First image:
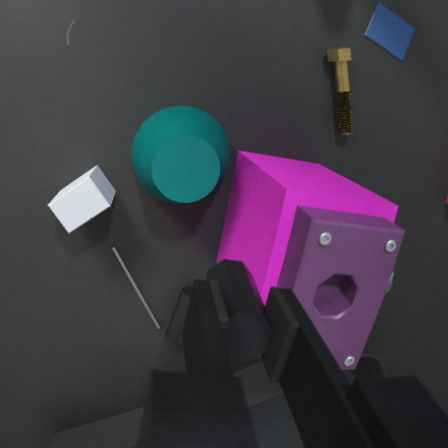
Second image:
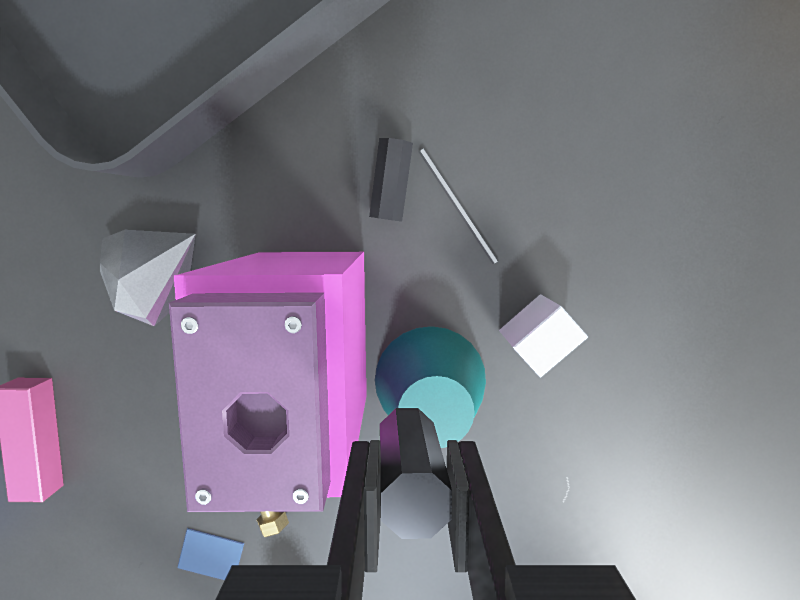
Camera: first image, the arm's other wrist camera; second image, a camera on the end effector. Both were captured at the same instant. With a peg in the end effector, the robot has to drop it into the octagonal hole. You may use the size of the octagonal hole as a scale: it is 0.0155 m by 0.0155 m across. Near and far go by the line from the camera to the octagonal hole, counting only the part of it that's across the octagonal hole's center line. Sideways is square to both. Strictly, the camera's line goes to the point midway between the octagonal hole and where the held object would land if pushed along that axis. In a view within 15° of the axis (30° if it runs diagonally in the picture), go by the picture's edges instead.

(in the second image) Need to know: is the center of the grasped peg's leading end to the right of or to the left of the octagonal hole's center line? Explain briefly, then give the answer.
Tip at (406, 433), octagonal hole at (255, 423)
Gap along the axis ≈ 0.5 mm
Pushed straight in, it lands at (406, 432)
Its miss has a component of 146.5 px to the right
Scale that way ≈ 3.87 px/mm
Offset = 146.5 / 3.87 = 37.9 mm
Answer: right
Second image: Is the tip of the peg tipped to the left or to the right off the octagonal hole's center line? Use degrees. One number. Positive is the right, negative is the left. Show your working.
Tip at (406, 433)
30 mm back along its center line: (415, 500)
If it were straight, that would be at (408, 499)
The difference has a component of 6.8 px to the right
At about 4.99 px/mm, that's 6.8 / 4.99 = 1.4 mm
Its tail end leans asin(1.4 / 30) = 3° that way, so its tip points to the left
Answer: -3
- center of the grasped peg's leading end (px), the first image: (228, 280)
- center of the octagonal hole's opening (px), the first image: (336, 296)
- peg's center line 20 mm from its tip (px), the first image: (237, 313)
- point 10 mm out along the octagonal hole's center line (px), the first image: (348, 311)
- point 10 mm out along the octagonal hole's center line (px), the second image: (243, 440)
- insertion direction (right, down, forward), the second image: [0.00, -0.17, 0.99]
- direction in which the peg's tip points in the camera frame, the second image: [-0.05, -0.17, 0.98]
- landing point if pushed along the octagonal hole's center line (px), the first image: (228, 279)
